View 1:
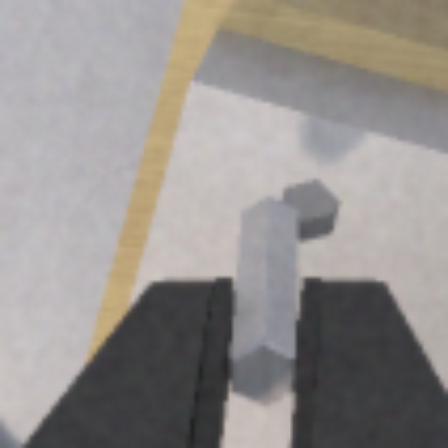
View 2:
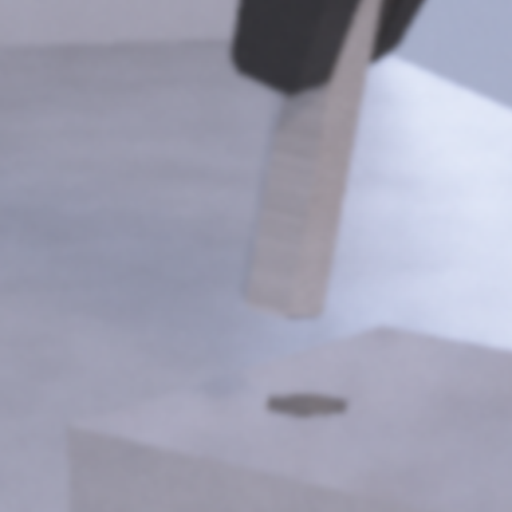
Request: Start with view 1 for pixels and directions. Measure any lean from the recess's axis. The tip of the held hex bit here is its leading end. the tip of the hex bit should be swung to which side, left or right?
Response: right
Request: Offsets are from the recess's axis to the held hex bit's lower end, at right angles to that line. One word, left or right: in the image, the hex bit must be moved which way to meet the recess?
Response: right
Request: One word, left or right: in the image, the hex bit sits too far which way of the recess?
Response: left
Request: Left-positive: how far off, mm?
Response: 3.7 mm
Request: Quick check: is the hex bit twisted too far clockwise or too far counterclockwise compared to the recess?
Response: counterclockwise
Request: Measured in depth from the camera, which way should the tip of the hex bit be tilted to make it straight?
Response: Away from the camera
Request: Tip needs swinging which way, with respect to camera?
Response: Away from the camera.
